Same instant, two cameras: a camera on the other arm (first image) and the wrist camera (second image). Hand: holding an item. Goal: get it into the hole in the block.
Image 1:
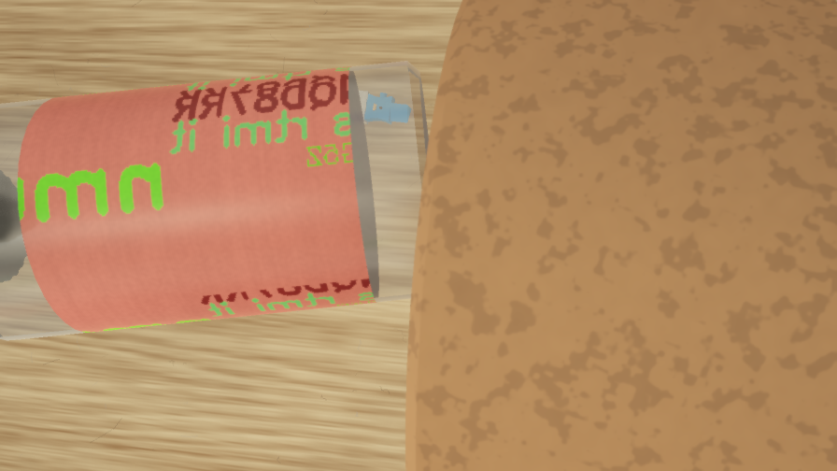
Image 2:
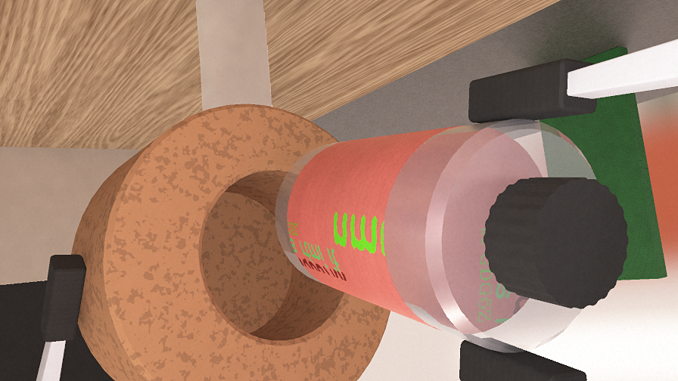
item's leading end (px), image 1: (430, 178)
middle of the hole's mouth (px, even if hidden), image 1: (476, 259)
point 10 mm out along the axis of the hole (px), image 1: (419, 254)
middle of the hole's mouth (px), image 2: (284, 252)
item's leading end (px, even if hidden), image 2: (339, 213)
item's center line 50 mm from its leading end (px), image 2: (431, 224)
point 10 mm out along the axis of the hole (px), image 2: (301, 249)
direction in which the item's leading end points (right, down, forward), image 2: [-0.43, -0.02, 0.90]
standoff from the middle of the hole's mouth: 11.2 mm
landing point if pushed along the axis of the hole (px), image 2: (319, 218)
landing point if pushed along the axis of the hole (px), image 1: (489, 182)

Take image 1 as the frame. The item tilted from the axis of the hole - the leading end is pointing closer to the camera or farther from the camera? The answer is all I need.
farther

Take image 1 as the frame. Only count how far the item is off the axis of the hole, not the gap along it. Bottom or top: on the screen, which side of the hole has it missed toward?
top

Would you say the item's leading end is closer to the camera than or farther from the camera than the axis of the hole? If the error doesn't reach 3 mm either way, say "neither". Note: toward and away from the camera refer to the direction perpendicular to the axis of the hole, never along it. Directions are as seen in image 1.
farther

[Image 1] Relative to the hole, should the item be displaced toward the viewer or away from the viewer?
Toward the viewer

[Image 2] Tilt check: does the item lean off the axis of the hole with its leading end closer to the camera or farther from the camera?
farther

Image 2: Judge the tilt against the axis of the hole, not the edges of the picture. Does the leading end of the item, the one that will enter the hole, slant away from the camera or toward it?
away

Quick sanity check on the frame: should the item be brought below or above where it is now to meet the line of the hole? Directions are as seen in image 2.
Below
